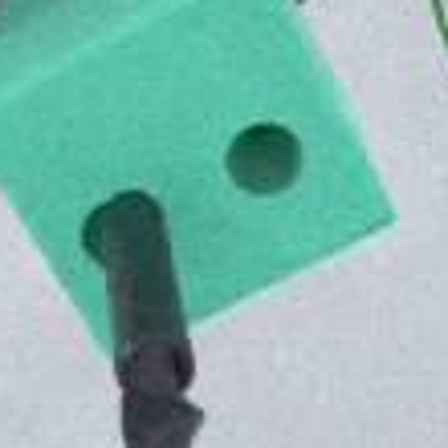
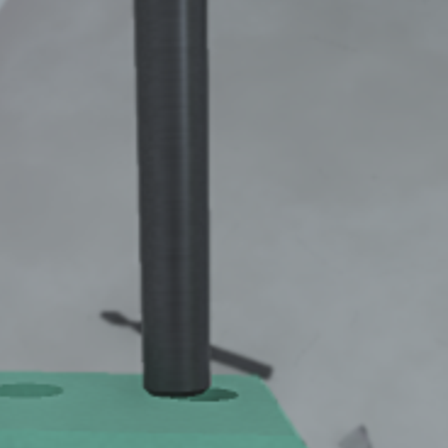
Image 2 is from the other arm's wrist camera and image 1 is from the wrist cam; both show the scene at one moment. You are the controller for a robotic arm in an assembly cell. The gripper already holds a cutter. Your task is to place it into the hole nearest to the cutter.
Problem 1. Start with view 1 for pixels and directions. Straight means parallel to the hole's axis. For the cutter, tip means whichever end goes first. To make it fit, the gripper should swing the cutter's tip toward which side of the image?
Right

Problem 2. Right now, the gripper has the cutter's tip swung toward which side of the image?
Left

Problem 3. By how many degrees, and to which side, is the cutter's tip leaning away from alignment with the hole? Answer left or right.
3 degrees, left

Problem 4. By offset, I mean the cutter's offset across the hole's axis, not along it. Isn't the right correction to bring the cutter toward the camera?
No

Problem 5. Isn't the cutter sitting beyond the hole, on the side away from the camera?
No

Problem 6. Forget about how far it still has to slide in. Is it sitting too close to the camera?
Yes

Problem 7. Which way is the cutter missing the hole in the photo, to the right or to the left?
It's missing it to the right.

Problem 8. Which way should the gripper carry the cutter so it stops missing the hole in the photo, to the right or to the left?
It should carry it to the left.
